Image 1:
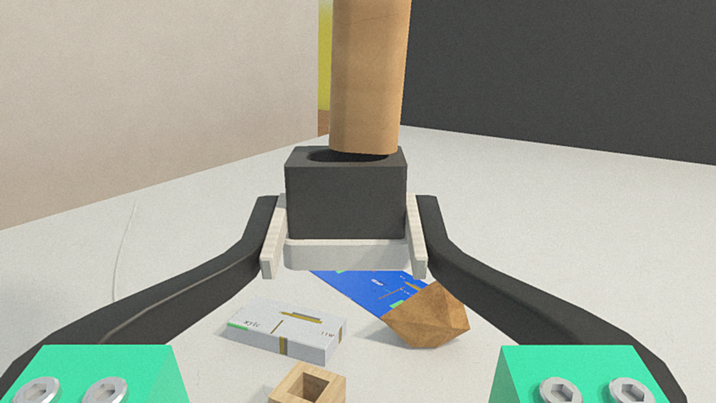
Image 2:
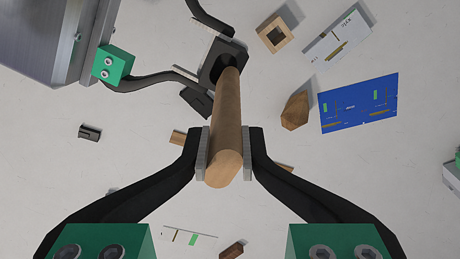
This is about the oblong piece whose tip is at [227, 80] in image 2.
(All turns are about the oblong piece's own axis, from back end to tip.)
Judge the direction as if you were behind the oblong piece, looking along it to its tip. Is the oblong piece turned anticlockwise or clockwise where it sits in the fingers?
Clockwise
